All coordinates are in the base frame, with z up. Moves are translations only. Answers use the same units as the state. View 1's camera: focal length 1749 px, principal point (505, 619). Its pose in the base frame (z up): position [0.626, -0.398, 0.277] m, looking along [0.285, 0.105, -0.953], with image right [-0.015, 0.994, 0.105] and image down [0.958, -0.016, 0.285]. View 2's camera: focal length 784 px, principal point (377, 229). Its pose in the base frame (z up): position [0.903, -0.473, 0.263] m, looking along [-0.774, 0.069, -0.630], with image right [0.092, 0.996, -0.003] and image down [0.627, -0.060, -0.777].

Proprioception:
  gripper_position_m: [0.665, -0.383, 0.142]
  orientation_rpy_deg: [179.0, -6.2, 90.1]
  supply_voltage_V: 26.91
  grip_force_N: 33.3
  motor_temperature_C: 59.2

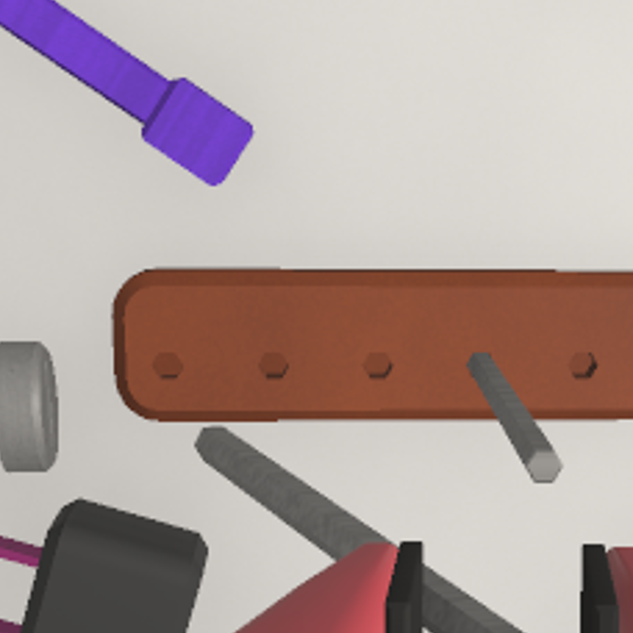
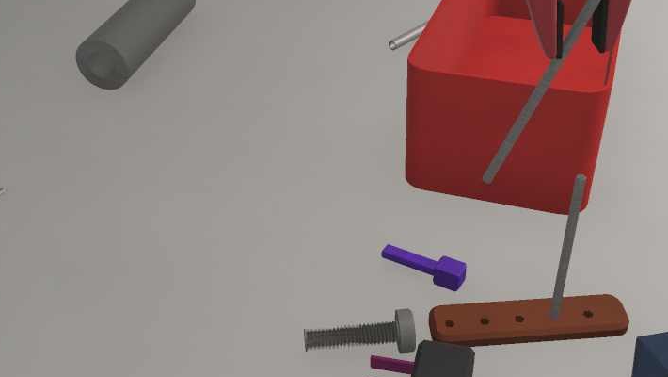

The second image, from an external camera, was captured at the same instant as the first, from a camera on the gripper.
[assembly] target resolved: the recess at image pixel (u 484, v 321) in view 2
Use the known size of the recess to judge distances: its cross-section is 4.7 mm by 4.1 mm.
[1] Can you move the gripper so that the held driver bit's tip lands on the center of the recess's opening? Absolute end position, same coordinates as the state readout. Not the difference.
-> [0.668, -0.378, 0.067]
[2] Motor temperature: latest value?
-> 59.2 C
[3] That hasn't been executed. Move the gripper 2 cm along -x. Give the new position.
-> [0.645, -0.383, 0.142]
